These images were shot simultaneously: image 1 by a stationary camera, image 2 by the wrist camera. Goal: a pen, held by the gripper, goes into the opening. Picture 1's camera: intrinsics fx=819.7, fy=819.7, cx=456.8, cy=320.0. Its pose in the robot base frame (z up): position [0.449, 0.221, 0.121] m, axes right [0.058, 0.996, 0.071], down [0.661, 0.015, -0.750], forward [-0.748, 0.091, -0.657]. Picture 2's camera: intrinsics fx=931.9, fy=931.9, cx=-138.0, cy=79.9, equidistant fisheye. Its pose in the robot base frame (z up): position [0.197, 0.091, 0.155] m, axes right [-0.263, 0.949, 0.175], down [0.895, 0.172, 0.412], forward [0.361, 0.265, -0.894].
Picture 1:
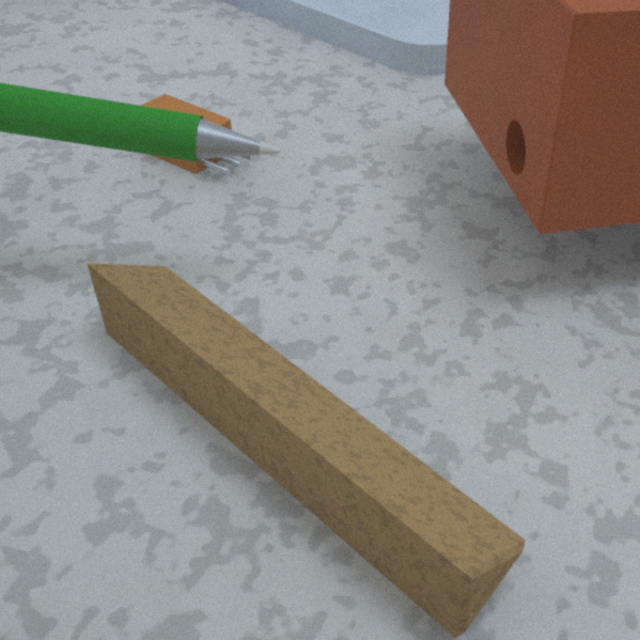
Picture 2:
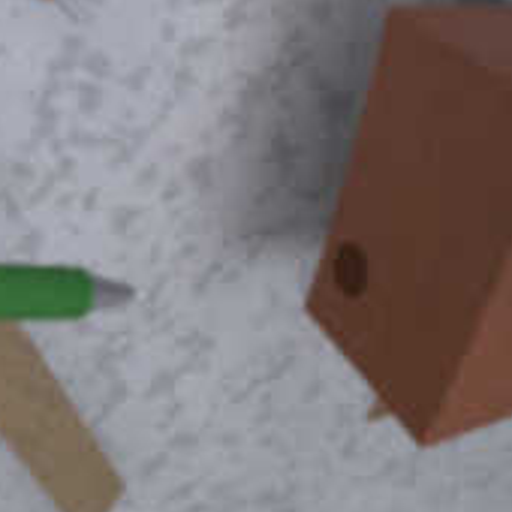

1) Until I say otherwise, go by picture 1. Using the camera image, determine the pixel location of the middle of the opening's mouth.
x=515, y=147
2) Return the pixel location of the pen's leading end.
x=280, y=151
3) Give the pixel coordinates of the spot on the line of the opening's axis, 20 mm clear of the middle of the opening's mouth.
x=435, y=154
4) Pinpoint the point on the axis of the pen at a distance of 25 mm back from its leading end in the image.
x=164, y=133
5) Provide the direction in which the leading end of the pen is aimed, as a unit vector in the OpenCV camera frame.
[0.98, 0.13, 0.16]
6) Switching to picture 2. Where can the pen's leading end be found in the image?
x=147, y=293
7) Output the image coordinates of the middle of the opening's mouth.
x=350, y=270
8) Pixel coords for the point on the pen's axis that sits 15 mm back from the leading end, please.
x=88, y=293
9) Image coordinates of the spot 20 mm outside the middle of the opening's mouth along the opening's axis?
x=280, y=283
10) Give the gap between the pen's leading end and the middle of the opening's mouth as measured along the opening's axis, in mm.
55.3 mm
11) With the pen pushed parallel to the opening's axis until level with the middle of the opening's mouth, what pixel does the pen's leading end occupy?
x=360, y=258
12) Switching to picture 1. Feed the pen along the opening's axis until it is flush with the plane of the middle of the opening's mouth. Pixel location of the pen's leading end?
x=510, y=131
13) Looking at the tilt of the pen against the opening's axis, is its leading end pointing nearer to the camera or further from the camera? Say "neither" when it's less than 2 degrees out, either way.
Nearer
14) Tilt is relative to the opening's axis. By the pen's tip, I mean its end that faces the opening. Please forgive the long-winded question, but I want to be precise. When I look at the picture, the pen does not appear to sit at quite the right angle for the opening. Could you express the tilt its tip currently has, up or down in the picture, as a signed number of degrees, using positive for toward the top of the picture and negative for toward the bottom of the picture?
-14°
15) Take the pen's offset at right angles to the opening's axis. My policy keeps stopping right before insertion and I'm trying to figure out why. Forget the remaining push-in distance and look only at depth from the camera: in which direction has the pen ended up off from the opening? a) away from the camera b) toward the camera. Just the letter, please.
a
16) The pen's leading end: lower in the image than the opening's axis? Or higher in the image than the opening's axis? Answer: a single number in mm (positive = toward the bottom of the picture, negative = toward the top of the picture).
-3.9
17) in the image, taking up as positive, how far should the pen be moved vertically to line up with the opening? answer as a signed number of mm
-3.9 mm
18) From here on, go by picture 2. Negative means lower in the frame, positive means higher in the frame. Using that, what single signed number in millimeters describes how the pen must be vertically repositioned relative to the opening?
-2.2 mm
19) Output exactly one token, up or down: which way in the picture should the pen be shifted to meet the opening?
down
